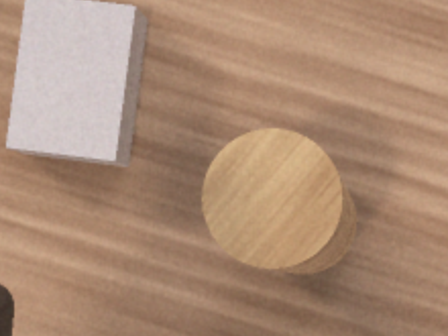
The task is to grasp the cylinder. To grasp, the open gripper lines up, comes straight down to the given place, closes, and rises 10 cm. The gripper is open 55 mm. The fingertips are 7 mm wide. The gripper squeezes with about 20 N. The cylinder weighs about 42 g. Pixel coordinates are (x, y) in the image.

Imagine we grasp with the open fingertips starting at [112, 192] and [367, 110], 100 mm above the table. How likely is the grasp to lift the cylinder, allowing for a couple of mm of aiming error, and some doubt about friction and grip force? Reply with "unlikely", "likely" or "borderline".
borderline
